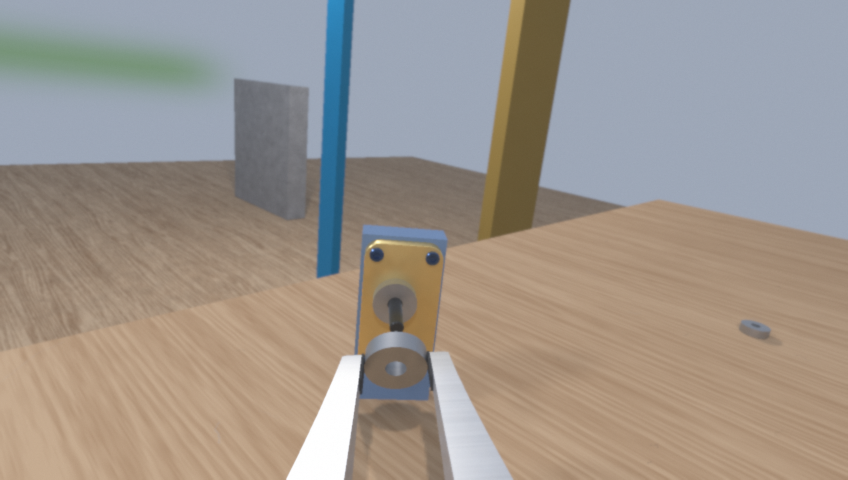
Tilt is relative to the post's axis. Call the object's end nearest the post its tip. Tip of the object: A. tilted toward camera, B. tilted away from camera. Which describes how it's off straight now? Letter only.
A

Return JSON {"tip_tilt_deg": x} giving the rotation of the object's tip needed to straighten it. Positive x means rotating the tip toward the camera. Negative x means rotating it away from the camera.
{"tip_tilt_deg": -18}

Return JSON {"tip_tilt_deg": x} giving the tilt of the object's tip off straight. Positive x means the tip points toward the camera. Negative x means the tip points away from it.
{"tip_tilt_deg": 18}

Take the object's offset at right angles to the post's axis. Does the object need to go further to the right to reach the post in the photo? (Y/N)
Y

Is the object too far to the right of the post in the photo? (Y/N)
N

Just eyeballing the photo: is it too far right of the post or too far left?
It's too far left.

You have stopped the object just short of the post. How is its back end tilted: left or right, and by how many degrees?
Left, 4°

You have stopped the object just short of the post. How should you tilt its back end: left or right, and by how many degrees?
Right, 4°

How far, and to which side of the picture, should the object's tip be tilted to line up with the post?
4° to the left

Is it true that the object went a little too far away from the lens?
No

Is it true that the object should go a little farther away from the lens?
Yes

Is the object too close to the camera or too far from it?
Too close
